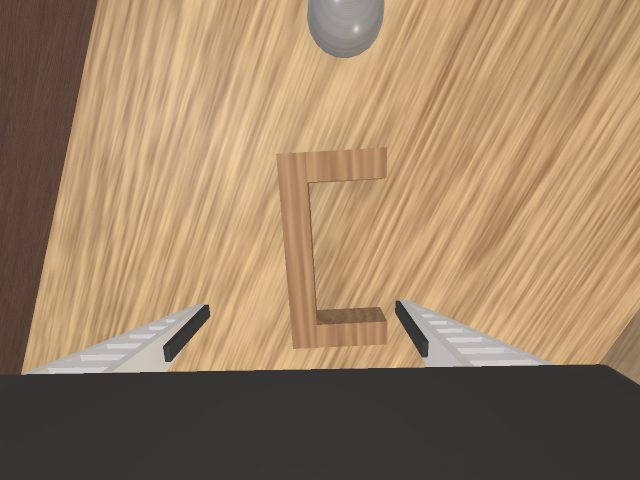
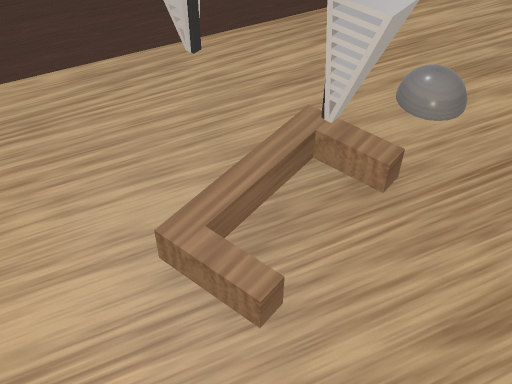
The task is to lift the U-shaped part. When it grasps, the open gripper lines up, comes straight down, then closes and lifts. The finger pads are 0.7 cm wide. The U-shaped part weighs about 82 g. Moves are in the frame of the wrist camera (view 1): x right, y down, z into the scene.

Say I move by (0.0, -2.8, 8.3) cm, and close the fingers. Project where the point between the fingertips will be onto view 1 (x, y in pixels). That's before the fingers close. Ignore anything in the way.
(309, 246)

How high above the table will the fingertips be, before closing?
0.8 cm

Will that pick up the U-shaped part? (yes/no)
yes

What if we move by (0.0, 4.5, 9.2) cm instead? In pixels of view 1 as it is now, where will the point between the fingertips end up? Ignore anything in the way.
(310, 331)

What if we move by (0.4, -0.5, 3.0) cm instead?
(312, 286)

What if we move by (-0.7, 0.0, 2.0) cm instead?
(292, 298)

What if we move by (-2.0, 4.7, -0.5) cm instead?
(258, 412)
